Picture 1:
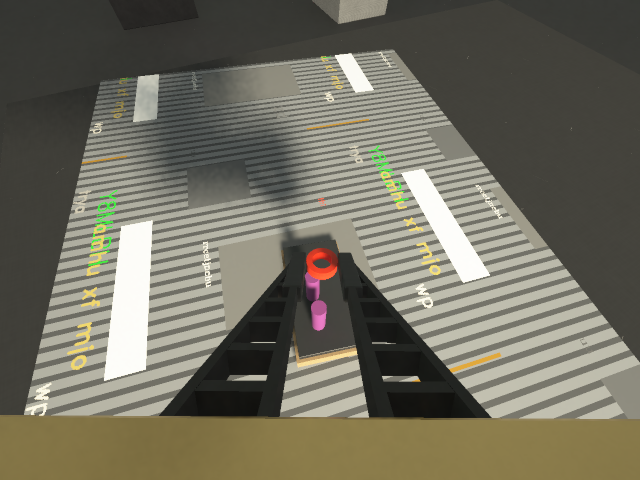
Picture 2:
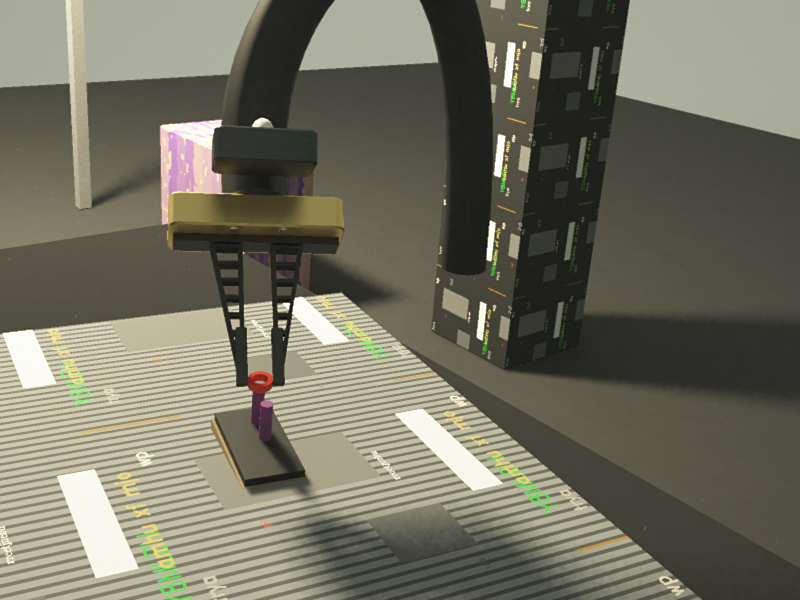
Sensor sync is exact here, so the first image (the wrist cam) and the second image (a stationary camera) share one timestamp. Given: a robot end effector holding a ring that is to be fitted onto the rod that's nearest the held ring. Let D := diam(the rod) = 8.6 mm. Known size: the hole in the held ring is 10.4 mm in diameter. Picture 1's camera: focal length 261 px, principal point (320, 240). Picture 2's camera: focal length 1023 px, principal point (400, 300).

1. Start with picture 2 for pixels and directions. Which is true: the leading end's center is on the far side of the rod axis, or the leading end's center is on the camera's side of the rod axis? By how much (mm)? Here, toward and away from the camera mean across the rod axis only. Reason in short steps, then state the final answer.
Picture 2: leading end at (260, 385), rod at (266, 403)
Picture 1: leading end at (321, 266), rod at (312, 276)
Let g be the gap along the axis, d the offset away from picture 2's camera, and s the offset to the right in picture 2
s ≈ -5.3 mm
In picture 2 it looks 11.7 mm out along the axis: 0.84 g + 0.55 d = 11.7
In picture 1 it looks 5.0 mm out along the axis: 0.46 g - 0.88 d + 0.14 s = 5.0
Solving: g = 13.6 mm, d = 0.6 mm
Answer: 0.6 mm to the far side
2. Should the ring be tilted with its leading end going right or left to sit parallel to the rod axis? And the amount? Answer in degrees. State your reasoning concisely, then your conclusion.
Leading end at (260, 385)
10 mm back along its center line: (260, 373)
If it were straight, that would be at (260, 372)
The difference has a component of 0.1 px left
At about 1.53 px/mm, that's 0.1 / 1.53 = 0.1 mm
Its rear end leans asin(0.1 / 10) = 1° that way, so its leading end points right
Answer: 1 degree left
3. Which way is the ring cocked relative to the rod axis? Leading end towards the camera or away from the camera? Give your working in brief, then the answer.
Leading end at (260, 385)
10 mm back along its center line: (260, 373)
If it were straight, that would be at (260, 372)
The difference has a component of 0.8 px towards the camera
At about 0.8 px/mm, that's 0.8 / 0.8 = 1.0 mm
Its rear end leans asin(1.0 / 10) = 6° that way, so its leading end points away from the camera
Answer: away
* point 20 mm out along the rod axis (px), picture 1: (311, 258)
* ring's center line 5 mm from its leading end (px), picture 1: (322, 261)
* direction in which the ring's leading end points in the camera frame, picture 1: [-0.03, 0.65, 0.76]
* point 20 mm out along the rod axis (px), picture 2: (268, 378)
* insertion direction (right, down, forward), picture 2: [-0.11, 0.89, 0.45]
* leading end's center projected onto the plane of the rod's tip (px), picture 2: (259, 403)
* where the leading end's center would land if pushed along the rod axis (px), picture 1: (321, 278)
